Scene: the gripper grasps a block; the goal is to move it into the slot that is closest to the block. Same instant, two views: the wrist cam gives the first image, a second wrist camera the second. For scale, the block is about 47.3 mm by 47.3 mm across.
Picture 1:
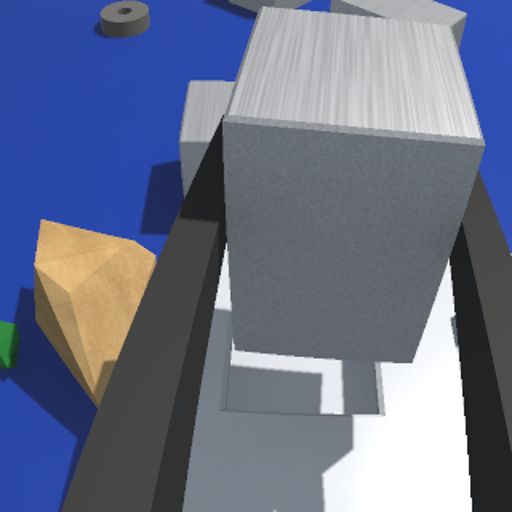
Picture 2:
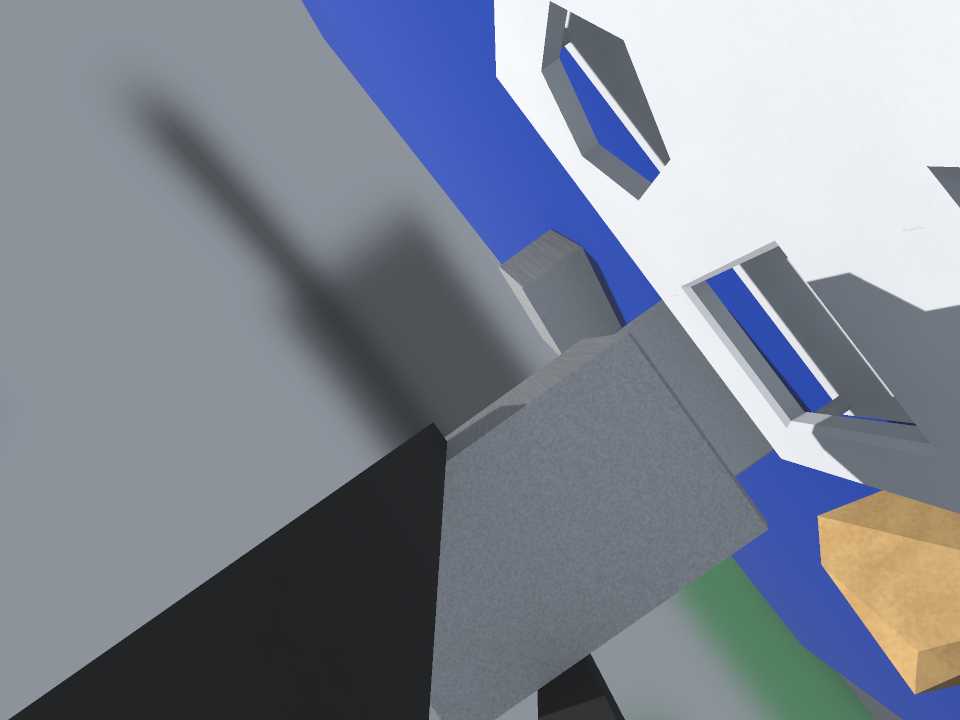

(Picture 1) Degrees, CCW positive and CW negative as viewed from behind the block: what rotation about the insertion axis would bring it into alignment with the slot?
3.0°
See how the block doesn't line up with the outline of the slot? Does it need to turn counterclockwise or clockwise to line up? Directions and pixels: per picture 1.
counterclockwise
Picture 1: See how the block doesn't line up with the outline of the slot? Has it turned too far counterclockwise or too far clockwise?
clockwise
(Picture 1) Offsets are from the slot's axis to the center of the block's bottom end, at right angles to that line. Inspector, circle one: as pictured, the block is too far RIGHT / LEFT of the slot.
Right
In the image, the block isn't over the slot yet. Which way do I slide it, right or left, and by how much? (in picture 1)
Left, 5.4 mm
